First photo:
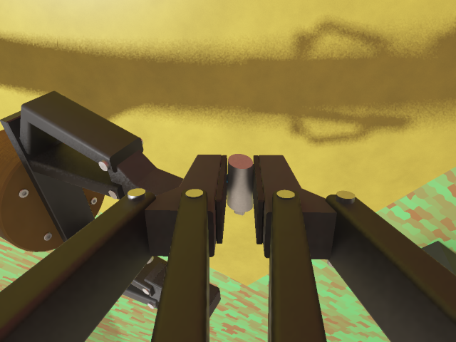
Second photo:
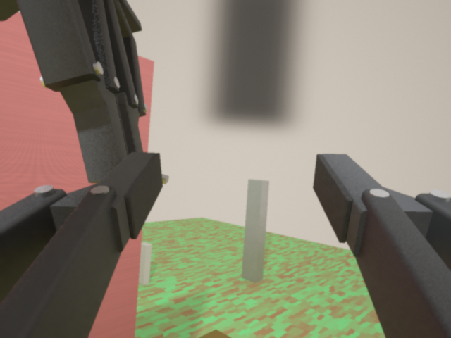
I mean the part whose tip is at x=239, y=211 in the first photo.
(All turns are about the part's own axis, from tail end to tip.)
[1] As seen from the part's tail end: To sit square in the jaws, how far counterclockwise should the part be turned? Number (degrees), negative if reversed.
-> +17
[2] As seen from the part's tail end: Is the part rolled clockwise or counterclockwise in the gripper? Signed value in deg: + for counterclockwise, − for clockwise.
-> -17
